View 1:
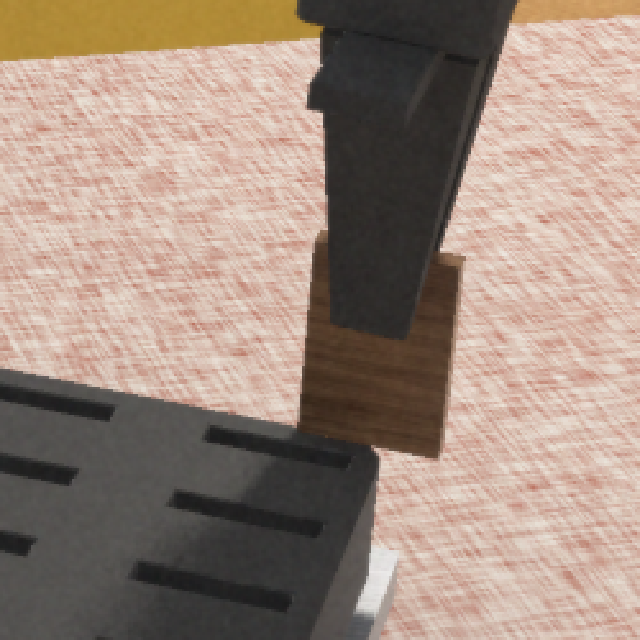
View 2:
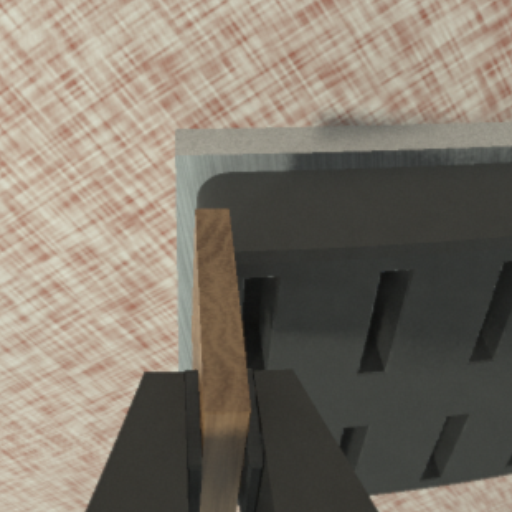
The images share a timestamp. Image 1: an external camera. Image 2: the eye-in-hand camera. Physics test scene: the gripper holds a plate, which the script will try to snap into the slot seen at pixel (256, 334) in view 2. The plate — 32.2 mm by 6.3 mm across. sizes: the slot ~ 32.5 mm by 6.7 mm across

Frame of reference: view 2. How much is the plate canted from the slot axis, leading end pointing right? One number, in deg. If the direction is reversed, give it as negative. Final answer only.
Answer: 0
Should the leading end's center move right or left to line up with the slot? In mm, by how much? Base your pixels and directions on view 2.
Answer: Right, 8.5 mm
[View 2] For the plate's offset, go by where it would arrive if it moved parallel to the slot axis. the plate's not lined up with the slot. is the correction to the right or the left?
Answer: to the right
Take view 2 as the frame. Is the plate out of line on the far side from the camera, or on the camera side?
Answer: On the camera side, 19.7 mm.
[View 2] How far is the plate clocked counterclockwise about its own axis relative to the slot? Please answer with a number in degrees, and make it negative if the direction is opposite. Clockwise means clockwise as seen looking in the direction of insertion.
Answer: -1
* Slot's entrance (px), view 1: [277, 447]
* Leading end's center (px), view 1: [370, 439]
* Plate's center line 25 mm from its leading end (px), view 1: [380, 339]
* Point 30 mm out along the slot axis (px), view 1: [288, 326]
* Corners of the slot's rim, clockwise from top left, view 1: [210, 425], [353, 454], [346, 469], [202, 440]
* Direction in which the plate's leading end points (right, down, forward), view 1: [-0.06, 0.93, 0.36]
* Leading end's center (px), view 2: [209, 272]
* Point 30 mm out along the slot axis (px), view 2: [271, 446]
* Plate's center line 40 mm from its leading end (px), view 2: [219, 436]
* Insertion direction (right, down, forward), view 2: [0.00, -0.47, 0.88]
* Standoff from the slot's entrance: 0.2 mm
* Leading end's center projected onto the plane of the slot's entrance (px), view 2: [209, 272]
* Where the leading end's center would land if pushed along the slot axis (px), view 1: [370, 440]
